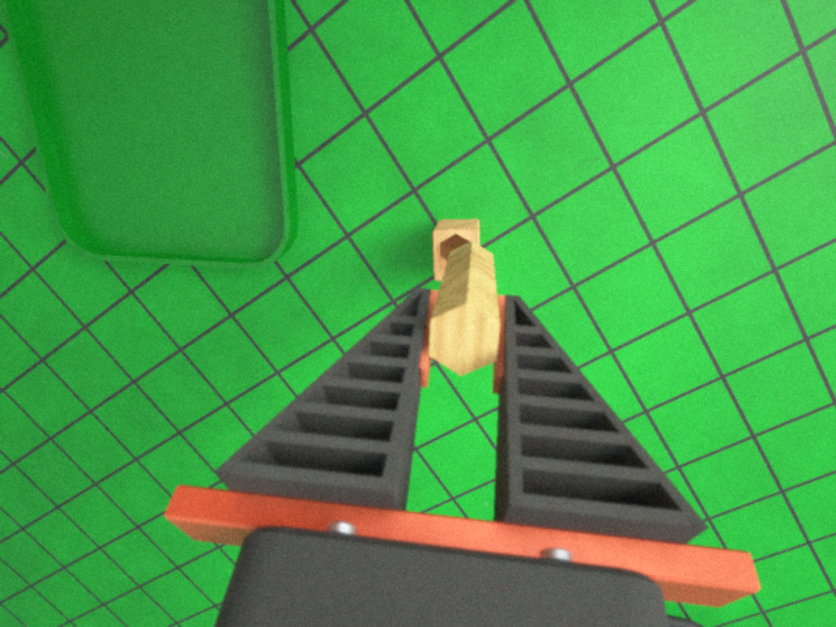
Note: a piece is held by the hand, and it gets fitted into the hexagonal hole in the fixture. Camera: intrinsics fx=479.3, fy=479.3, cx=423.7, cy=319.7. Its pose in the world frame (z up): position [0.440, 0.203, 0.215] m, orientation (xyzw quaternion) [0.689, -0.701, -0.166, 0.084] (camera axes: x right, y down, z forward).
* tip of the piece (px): [470, 265]
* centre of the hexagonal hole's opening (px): [456, 255]
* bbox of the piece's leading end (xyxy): [448, 242, 492, 287]
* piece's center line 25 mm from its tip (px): [468, 285]
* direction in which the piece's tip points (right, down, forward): [0.11, -0.35, 0.93]
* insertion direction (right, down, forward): [0.11, -0.35, 0.93]
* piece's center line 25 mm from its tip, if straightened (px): [468, 285]
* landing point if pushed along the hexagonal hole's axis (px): [471, 250]
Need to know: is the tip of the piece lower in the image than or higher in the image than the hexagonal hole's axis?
higher
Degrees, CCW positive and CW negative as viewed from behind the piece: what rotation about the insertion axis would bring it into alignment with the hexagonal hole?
5°
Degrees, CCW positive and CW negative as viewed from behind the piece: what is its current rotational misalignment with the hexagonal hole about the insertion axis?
-5°
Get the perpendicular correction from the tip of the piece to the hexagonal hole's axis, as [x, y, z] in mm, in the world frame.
[-2.2, 6.2, 0.0]
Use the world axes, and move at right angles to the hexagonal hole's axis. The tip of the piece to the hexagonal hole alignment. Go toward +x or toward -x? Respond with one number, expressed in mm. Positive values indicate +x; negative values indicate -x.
-2.2
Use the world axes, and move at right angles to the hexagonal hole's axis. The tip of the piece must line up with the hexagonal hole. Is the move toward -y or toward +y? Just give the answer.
+y
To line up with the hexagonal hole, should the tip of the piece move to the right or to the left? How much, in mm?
left, 6.1 mm
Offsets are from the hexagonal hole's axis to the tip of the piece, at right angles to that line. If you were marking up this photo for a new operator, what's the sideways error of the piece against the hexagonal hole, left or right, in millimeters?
Right, 6.1 mm
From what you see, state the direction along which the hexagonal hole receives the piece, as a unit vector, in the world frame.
[0.00, 0.00, -1.00]
